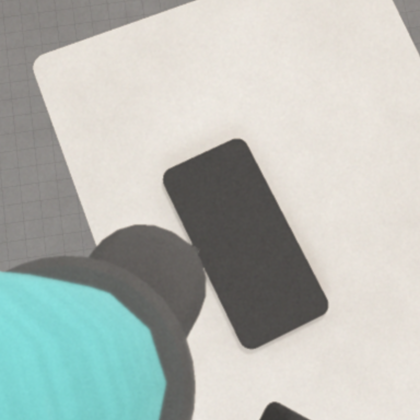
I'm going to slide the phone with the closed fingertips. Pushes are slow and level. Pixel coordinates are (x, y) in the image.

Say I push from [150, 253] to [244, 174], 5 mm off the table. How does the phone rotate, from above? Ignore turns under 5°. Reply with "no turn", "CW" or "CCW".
CW
